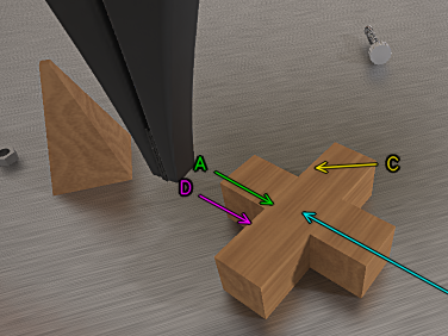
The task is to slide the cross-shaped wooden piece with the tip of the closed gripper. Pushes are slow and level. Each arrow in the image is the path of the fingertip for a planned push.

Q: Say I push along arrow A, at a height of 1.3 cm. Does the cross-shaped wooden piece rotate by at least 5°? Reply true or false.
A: false
